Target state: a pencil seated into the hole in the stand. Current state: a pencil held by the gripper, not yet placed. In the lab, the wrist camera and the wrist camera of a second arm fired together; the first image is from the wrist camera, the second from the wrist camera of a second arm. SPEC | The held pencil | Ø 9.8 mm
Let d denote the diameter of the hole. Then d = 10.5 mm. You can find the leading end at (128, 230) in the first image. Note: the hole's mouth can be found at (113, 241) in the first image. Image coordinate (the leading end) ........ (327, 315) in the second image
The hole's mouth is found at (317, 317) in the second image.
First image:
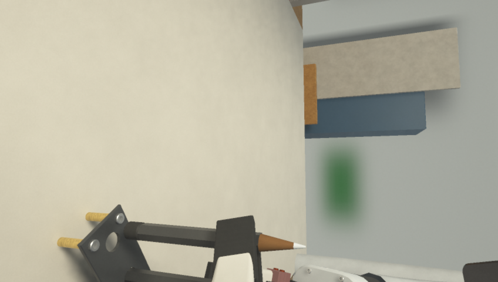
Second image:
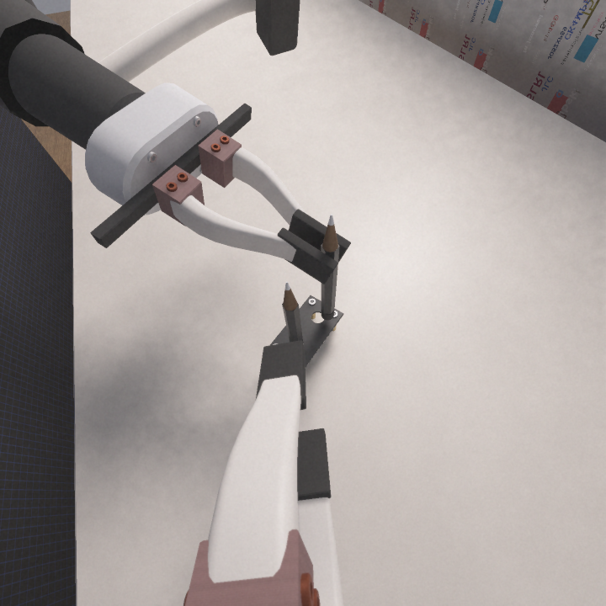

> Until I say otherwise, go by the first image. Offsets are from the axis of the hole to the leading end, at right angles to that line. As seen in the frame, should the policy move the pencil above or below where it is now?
Below
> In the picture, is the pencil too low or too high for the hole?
It's too high in the picture.
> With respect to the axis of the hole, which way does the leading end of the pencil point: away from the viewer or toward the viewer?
Toward
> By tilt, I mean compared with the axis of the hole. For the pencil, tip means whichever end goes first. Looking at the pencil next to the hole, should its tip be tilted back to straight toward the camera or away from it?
Its tip should be tilted back away from the camera.
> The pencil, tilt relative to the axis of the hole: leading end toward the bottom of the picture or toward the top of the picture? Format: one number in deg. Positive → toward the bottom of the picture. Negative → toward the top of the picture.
0
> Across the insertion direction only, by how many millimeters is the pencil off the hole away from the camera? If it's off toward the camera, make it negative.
+2.9 mm
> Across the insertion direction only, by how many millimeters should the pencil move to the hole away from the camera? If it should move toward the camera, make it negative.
-2.9 mm
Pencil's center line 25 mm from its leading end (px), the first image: (166, 233)
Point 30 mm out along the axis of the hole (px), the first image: (158, 246)
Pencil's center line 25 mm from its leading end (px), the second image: (328, 297)
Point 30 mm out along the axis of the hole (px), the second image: (317, 295)
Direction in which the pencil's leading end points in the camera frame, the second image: [0.04, 0.50, 0.87]
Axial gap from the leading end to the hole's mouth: 6.2 mm
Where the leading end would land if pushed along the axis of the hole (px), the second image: (327, 319)
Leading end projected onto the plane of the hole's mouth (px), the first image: (119, 229)
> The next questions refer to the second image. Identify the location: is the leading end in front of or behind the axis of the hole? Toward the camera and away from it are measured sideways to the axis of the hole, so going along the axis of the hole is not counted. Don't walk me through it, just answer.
In front
